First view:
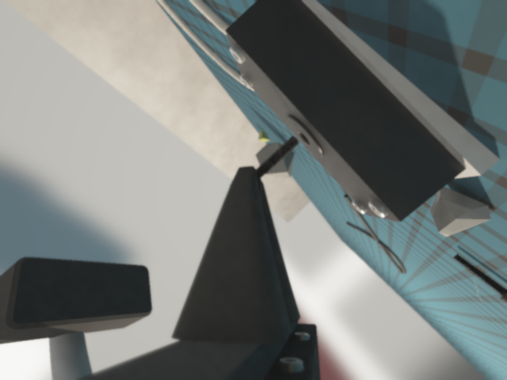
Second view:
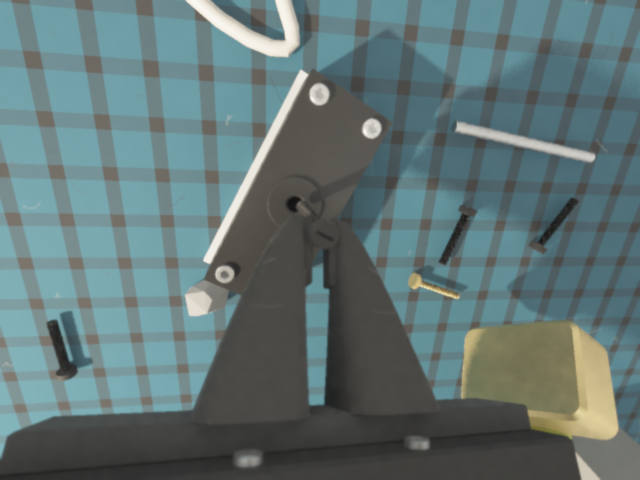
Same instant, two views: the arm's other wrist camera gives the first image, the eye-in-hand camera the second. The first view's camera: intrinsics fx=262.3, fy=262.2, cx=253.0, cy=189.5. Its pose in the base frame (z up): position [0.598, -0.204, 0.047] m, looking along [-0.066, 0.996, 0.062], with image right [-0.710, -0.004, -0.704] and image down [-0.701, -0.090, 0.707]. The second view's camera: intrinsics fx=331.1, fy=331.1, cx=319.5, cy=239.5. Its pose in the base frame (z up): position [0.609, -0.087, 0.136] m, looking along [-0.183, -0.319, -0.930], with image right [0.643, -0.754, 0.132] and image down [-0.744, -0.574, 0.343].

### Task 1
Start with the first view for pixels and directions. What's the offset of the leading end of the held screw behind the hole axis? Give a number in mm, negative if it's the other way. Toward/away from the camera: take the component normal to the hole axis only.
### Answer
-1.5

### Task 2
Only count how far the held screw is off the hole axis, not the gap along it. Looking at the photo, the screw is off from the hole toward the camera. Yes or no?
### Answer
Yes

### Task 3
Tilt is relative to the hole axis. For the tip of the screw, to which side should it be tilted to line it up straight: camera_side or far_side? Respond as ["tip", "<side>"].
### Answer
["tip", "camera_side"]

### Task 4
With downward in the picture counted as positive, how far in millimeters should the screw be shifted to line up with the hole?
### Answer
+1.2 mm
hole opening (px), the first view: (303, 137)
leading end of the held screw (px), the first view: (295, 139)
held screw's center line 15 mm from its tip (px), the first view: (264, 168)
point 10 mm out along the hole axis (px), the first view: (282, 156)
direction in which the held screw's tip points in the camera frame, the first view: [0.74, -0.67, 0.06]
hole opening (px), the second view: (295, 204)
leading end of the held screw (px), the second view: (302, 206)
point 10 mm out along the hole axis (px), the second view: (298, 210)
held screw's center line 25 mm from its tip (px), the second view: (322, 232)
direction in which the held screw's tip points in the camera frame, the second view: [-0.26, -0.37, 0.90]
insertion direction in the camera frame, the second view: [-0.17, -0.28, 0.95]
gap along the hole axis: 2.9 mm
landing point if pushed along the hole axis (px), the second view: (301, 204)
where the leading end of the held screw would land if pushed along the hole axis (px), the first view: (302, 134)

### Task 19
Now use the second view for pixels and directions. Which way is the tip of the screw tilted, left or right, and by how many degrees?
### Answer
Left, 5 degrees
